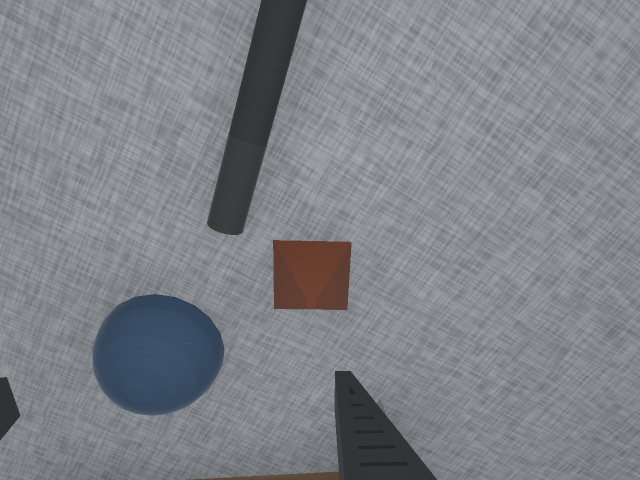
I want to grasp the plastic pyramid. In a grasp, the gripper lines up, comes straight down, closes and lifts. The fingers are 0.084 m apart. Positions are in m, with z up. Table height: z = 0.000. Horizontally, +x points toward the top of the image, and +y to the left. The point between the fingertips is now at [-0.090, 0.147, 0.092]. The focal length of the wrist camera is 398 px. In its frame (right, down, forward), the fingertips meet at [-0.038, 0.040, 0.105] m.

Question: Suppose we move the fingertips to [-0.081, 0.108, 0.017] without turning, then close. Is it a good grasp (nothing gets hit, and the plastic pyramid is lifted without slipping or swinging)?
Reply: No

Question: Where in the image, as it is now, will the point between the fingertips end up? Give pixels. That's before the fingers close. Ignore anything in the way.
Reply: [319, 253]
